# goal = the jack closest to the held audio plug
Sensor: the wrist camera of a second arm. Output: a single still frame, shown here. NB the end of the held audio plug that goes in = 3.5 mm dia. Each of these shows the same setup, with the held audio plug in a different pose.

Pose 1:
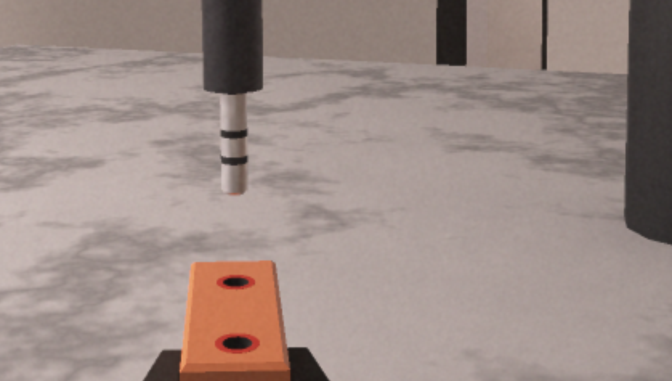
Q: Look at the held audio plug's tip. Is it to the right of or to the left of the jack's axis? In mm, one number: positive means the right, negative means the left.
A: 0.0
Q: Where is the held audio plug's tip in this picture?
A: [234, 192]
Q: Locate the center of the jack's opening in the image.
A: [237, 343]
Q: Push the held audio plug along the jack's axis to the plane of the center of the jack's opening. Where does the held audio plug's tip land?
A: [237, 343]

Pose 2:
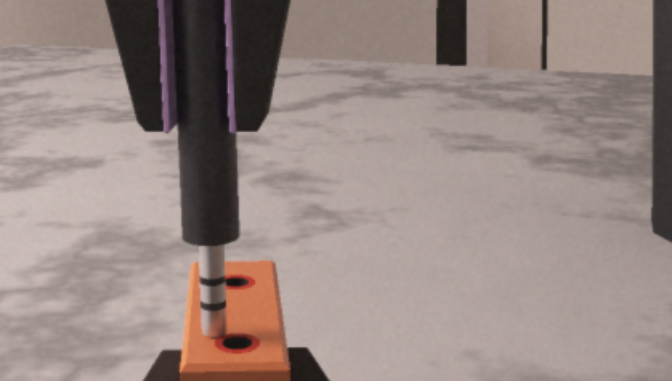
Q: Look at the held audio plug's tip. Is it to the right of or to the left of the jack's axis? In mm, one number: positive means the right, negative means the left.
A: -3.0
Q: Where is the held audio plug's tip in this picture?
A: [214, 335]
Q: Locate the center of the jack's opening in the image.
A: [237, 343]
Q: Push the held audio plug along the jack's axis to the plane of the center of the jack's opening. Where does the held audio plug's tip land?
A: [214, 336]

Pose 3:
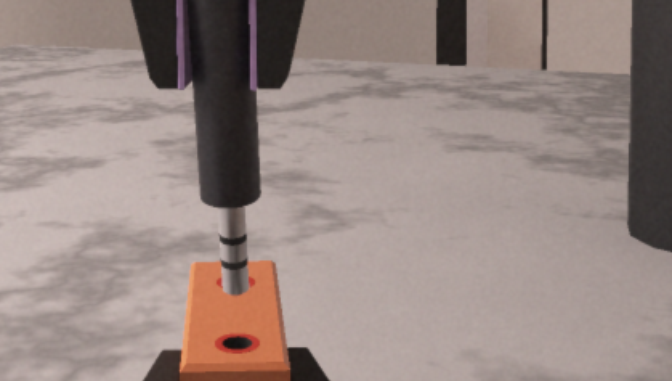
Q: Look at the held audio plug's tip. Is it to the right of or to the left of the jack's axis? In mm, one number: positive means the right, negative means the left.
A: 0.0
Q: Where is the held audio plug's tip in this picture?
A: [236, 291]
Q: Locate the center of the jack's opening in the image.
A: [237, 343]
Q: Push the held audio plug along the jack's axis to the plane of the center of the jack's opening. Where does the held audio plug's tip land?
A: [236, 348]

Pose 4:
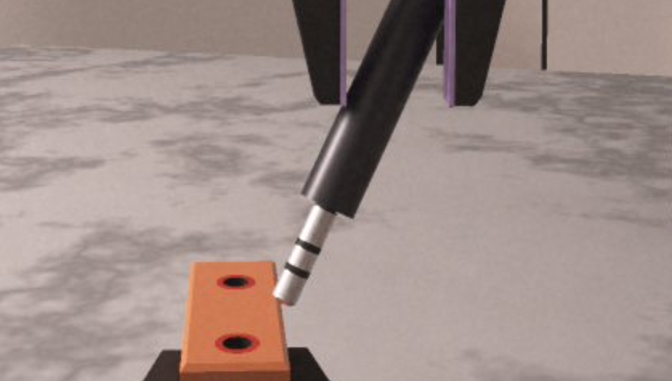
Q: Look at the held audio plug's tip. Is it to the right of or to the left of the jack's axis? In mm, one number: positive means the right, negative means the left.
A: 6.1
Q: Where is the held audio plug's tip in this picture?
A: [282, 302]
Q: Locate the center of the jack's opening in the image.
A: [237, 343]
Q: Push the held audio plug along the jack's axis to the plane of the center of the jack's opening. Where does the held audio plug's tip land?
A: [282, 344]

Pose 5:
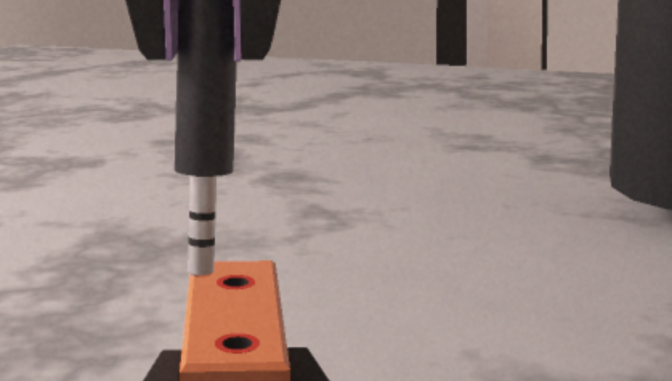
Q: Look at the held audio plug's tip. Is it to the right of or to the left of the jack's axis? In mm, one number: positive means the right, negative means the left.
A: -4.7
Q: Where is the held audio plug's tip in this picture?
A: [200, 274]
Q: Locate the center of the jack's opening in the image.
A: [237, 343]
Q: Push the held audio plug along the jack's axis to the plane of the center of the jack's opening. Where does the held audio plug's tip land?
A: [202, 344]
